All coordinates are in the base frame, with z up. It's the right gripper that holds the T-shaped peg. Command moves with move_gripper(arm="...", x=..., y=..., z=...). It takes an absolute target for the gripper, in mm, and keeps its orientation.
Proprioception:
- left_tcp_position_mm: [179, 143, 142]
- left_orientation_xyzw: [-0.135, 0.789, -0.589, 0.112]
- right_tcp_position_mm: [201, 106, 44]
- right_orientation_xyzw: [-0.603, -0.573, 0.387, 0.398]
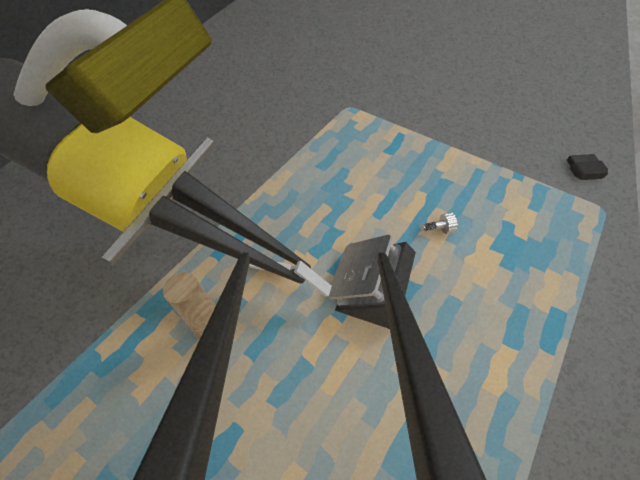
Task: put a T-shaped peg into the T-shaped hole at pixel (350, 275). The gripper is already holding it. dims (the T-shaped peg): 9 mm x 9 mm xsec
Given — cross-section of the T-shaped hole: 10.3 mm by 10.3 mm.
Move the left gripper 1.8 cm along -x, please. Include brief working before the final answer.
Now at [179, 143, 142]
Move by [-18, 0, 0]
x: 179 - 18 = 161
y: 143 + 0 = 143
z: 142 + 0 = 142
Answer: move_gripper(arm="left", x=161, y=143, z=142)
